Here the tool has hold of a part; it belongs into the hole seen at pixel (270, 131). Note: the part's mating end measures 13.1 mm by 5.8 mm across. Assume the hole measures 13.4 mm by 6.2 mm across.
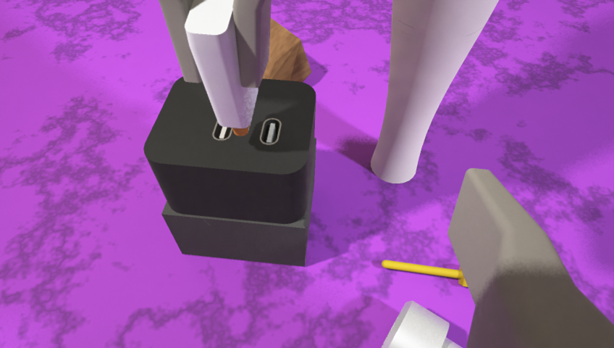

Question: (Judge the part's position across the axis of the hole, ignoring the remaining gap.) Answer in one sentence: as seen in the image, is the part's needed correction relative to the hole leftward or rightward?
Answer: Its needed correction is rightward.

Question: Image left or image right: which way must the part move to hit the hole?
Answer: Image right

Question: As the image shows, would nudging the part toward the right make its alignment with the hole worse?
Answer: No

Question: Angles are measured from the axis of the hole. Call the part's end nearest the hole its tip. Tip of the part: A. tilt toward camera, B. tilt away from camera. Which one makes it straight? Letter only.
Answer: A

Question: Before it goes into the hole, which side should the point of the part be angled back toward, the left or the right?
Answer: It should be angled back toward the left.

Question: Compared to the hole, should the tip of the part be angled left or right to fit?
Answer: Left.

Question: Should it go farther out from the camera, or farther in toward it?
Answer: Farther out from the camera, 1.9 mm.

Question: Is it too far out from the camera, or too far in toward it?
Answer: Too far in toward the camera, 1.9 mm.

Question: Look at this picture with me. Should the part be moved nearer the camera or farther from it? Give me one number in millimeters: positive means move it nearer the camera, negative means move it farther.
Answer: -1.9 mm
